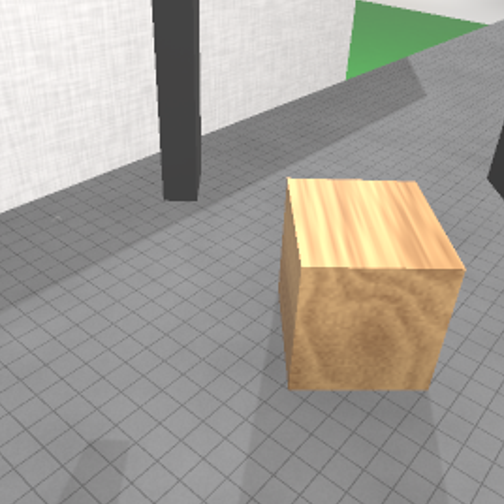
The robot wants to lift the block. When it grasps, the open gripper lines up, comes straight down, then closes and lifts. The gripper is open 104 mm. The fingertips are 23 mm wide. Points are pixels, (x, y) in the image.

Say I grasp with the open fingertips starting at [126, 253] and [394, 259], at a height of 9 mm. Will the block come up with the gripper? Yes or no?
No
